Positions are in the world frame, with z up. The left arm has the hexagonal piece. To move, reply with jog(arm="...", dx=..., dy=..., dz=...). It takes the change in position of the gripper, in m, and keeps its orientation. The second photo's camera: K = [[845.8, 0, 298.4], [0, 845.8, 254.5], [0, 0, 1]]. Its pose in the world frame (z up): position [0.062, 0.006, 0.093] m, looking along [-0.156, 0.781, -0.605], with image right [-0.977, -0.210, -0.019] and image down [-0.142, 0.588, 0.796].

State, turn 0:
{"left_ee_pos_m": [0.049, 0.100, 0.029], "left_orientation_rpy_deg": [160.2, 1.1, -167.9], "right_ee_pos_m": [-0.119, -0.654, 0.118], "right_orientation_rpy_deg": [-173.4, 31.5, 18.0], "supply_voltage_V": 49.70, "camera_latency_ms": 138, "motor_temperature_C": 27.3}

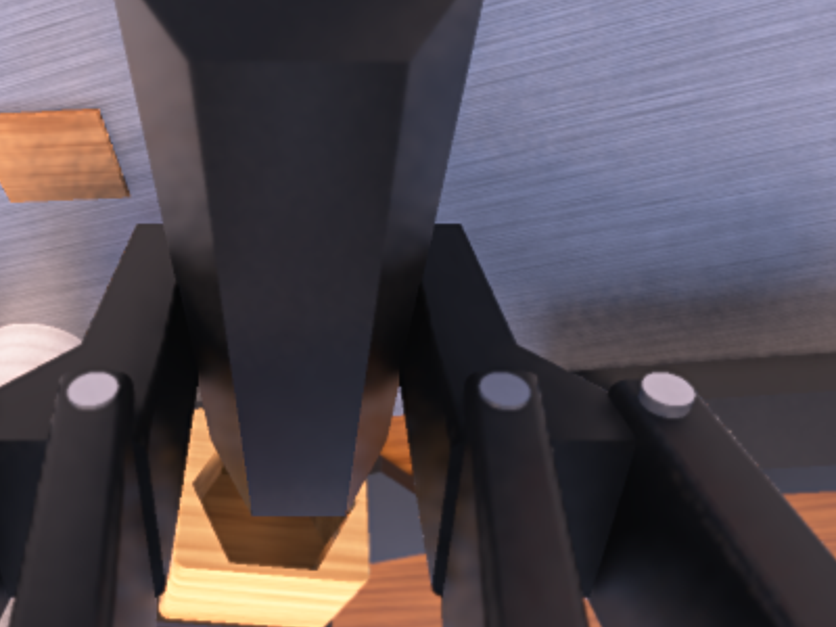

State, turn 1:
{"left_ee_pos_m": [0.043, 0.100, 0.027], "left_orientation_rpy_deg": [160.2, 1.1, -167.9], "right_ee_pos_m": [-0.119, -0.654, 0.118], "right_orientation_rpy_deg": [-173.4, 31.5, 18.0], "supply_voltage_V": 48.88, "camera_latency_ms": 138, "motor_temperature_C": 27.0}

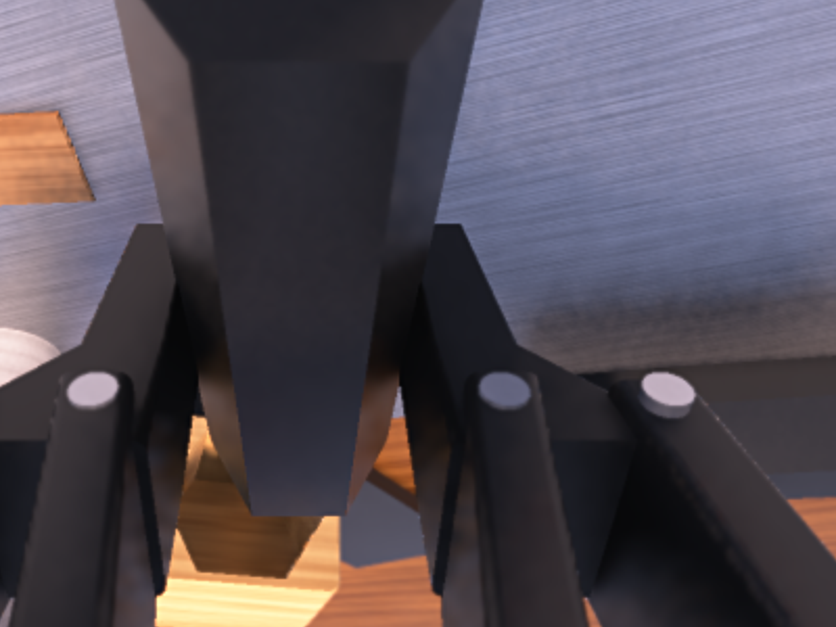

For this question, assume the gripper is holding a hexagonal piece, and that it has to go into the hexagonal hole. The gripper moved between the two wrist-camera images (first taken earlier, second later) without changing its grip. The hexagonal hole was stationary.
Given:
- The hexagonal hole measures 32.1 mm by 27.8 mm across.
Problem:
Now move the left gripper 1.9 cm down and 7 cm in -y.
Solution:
jog(arm="left", dx=0.000, dy=-0.070, dz=-0.019)
